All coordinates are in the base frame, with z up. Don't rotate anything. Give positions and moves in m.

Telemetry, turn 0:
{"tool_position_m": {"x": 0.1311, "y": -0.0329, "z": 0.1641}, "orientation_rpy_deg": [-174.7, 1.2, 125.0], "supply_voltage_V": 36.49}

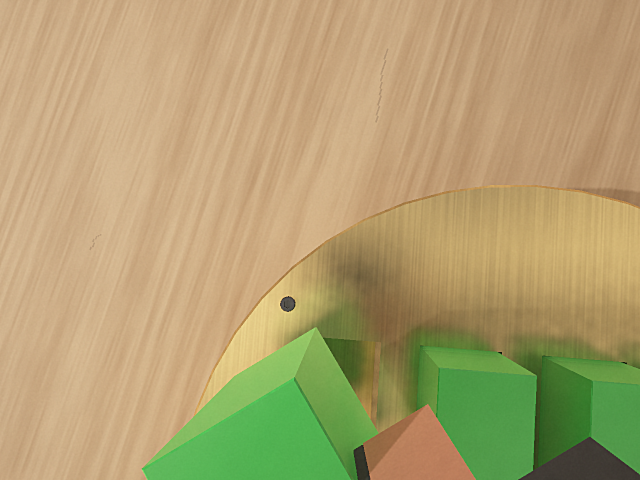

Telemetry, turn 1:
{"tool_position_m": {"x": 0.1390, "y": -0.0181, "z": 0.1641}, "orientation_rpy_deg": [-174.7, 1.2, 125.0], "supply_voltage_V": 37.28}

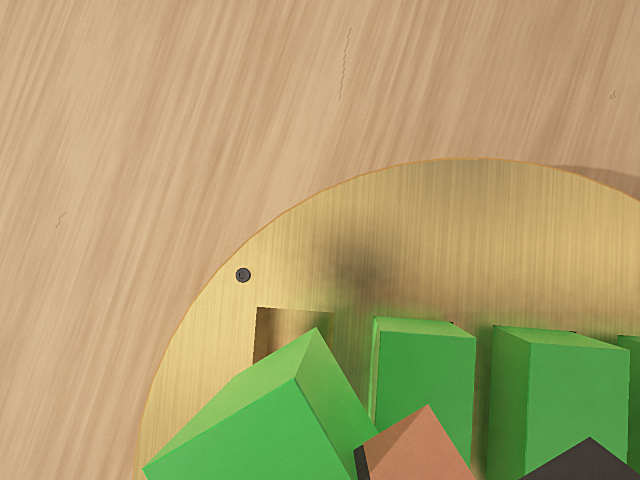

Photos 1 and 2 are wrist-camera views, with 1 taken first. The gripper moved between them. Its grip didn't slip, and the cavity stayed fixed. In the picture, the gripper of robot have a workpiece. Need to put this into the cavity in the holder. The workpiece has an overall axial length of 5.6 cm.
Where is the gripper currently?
{"x": 0.1390, "y": -0.0181, "z": 0.1641}
